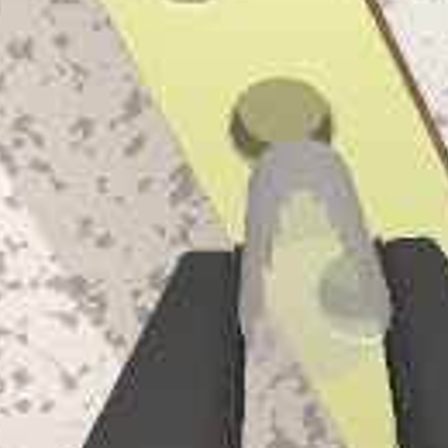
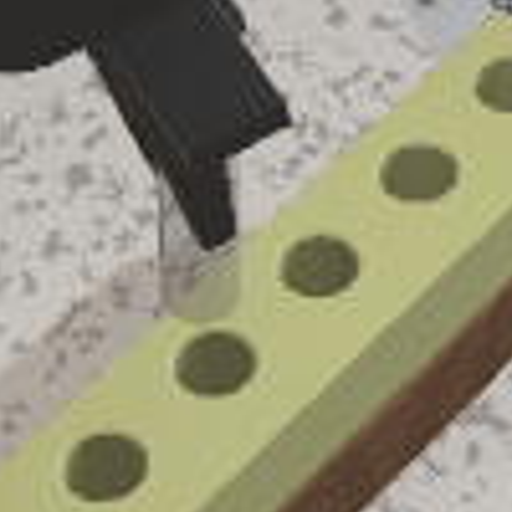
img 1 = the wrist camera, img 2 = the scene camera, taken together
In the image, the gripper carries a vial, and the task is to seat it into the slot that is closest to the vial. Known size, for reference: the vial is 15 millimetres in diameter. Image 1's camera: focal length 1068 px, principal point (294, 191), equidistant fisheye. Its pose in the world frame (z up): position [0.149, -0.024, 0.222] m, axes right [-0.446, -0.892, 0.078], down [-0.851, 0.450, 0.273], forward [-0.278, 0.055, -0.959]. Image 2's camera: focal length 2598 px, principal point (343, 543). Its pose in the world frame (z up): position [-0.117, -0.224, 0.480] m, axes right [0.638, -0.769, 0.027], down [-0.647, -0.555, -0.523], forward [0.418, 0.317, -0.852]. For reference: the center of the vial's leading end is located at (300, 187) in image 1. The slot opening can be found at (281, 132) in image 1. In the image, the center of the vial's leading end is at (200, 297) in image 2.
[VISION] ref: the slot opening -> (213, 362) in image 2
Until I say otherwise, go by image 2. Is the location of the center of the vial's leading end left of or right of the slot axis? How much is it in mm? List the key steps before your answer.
Tip at (200, 297), slot at (213, 362)
Gap along the axis ≈ 24.3 mm
Pushed straight in, it lands at (210, 375)
Its miss has a component of 4.9 px left
Scale that way ≈ 4.97 px/mm
Offset = 4.9 / 4.97 = 1.0 mm
=> left, 1.0 mm
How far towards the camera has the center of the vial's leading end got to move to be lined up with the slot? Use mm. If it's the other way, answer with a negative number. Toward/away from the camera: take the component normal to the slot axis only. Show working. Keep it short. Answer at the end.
Image 2: tip at (200, 297), slot at (213, 362)
Image 1: tip at (300, 187), slot at (281, 132)
Let g be the gap along the axis, d the offset away from image 2's camera, and s the offset to the right in image 2
s ≈ -1.0 mm
In image 2 it looks 12.8 mm out along the axis: 0.63 g + 0.78 d = 12.8
In image 1 it looks 2.8 mm across the axis (right is positive): -0.96 d + 0.27 s = 2.8
Solving: g = 24.3 mm, d = -3.2 mm
=> -3.2
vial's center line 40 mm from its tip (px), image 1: (311, 280)
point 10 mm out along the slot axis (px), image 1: (281, 148)
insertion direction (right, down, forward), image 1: [-0.01, -0.31, 0.95]
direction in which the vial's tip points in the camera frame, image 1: [-0.02, -0.25, 0.97]
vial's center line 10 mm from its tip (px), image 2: (199, 263)
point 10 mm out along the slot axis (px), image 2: (209, 330)
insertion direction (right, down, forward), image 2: [0.03, 0.57, 0.82]
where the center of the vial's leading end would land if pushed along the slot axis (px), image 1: (298, 142)
